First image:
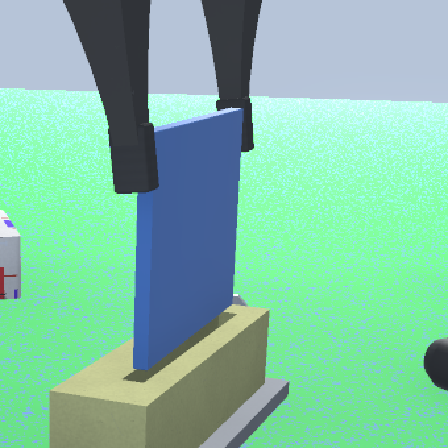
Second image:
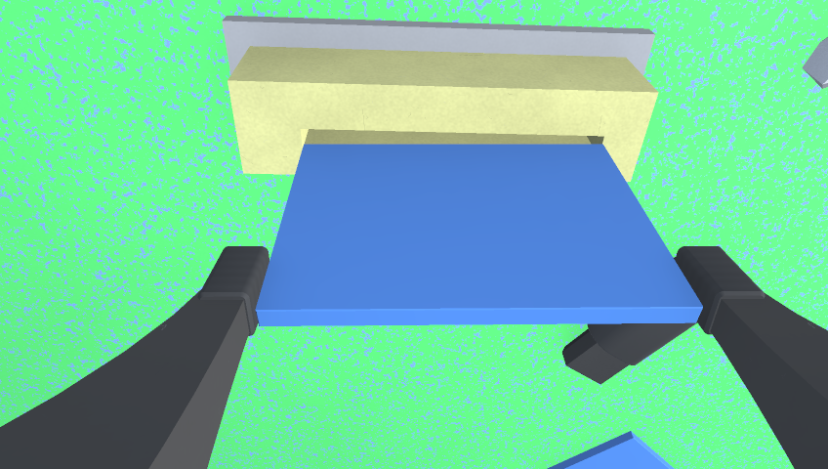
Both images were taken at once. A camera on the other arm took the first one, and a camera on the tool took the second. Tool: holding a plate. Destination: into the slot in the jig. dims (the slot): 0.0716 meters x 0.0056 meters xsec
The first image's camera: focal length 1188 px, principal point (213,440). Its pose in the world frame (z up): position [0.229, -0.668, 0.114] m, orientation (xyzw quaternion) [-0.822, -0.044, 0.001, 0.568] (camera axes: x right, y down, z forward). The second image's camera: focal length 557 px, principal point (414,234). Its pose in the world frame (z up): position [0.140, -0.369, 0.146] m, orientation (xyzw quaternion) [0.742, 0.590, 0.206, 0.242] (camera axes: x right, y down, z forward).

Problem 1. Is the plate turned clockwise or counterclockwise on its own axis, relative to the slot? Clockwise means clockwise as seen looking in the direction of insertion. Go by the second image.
Counterclockwise
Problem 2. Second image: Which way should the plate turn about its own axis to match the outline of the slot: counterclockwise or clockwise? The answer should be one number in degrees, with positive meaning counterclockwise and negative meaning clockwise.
-2
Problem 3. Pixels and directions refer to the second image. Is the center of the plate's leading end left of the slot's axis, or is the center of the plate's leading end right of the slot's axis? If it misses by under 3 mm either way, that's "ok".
ok
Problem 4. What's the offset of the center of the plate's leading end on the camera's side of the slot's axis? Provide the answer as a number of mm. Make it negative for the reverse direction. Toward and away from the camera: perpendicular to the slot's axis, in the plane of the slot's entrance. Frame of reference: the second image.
-0.5
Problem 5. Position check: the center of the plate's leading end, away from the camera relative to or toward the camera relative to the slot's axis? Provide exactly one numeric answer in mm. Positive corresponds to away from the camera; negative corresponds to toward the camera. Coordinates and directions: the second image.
0.5
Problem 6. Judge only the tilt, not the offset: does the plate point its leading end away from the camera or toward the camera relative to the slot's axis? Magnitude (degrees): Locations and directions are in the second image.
0°
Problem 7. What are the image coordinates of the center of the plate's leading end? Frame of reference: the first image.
(187,333)
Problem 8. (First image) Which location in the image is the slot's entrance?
(185,343)
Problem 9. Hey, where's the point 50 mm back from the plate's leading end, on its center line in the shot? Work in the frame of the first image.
(196,136)
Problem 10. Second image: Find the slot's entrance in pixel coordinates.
(453,143)
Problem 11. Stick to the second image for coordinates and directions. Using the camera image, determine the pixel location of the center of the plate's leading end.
(453,150)
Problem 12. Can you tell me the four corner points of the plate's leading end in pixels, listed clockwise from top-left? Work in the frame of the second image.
(303,143), (602,143), (599,157), (305,157)
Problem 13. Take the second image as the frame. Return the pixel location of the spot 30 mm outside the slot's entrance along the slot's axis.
(464,216)
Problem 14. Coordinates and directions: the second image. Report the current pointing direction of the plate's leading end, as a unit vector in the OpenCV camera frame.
[-0.02, -0.60, 0.80]
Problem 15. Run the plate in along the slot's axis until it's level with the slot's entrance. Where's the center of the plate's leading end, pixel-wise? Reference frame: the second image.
(452,145)
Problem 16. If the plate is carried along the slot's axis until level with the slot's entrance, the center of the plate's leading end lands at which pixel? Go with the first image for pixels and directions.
(187,343)
